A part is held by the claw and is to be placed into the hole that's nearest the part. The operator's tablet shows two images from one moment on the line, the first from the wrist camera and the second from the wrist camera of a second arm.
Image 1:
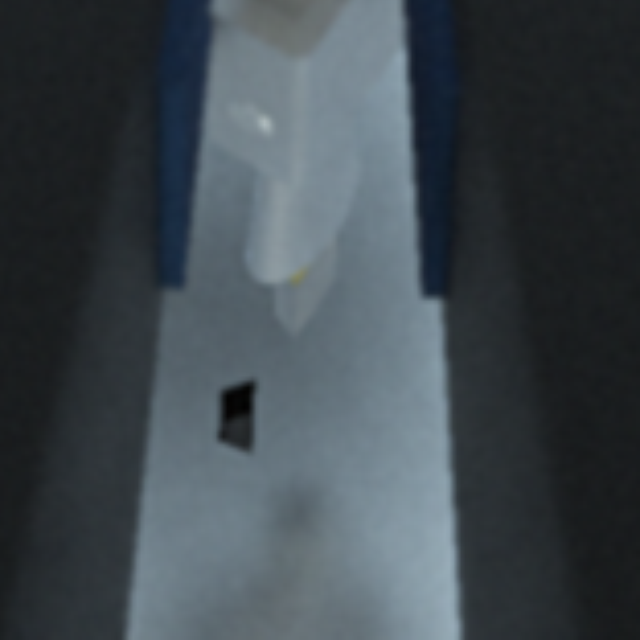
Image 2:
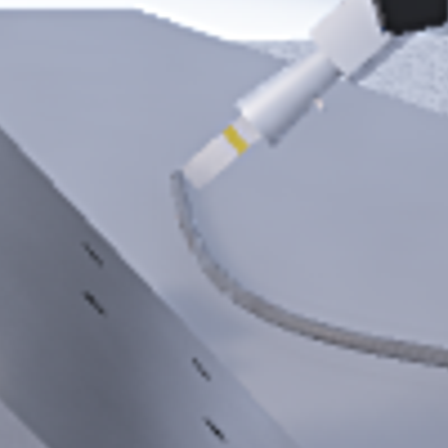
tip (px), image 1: (301, 302)
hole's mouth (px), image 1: (236, 415)
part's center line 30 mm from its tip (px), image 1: (307, 57)
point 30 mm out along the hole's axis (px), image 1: (228, 223)
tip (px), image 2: (190, 180)
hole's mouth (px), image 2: (93, 254)
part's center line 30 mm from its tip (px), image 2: (344, 47)
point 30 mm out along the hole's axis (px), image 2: (240, 129)
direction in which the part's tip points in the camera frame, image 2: [-0.75, 0.65, 0.15]
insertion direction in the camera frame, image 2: [-0.75, 0.64, 0.14]
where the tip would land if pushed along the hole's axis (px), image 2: (93, 263)
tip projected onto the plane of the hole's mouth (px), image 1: (298, 418)

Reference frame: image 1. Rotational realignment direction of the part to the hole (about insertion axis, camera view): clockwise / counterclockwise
counterclockwise

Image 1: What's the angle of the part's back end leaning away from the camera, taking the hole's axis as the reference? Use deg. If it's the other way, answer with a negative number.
-0.5

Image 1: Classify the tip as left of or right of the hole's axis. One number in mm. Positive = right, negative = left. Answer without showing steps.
4.1

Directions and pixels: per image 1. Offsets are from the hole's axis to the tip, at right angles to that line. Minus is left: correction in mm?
-4.1 mm

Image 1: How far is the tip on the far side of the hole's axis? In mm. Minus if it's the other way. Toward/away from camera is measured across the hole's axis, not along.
-0.2
